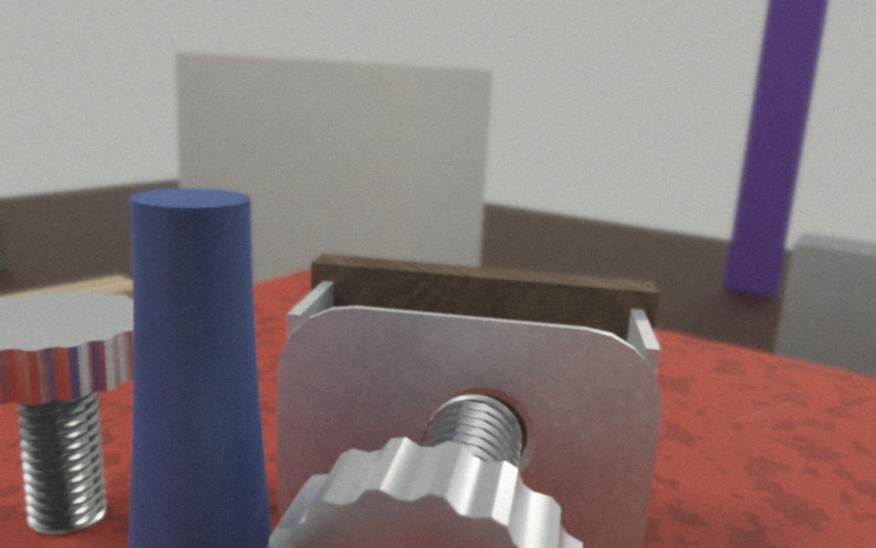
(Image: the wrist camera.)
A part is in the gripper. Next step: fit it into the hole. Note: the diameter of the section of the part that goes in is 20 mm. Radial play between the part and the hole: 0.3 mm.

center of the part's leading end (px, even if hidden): (475, 435)
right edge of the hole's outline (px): (526, 445)
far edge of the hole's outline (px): (475, 476)
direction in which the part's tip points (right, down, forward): [0.20, -0.29, 0.94]
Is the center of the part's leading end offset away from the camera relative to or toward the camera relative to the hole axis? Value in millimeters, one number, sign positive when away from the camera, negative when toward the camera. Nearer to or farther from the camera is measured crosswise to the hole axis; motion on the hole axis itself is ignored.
-8.9
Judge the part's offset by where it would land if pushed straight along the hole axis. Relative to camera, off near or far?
Near
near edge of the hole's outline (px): (490, 396)
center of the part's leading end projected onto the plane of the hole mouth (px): (481, 400)
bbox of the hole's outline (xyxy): [439, 395, 527, 477]
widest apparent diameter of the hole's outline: 89 px
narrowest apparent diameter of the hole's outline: 80 px
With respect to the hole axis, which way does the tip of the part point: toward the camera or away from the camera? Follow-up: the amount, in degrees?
3.2° toward
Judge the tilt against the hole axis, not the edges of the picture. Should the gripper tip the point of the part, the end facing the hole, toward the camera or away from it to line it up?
Away from it
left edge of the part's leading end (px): (432, 425)
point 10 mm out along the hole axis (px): (479, 457)
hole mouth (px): (482, 437)
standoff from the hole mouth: 17.6 mm
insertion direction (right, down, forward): [0.13, -0.25, 0.96]
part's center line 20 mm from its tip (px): (458, 489)
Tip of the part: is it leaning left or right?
Right.
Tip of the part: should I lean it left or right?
Left.
